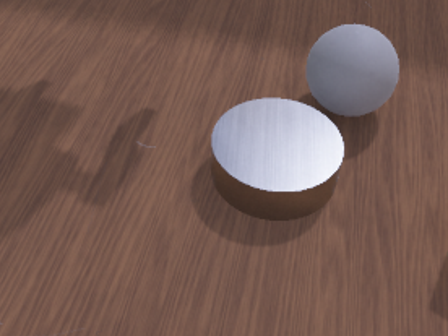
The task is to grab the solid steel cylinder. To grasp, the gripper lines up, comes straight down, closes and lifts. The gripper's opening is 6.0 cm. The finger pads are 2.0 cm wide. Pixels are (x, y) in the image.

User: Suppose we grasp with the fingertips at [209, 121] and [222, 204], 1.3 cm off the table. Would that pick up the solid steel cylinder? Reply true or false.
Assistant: false
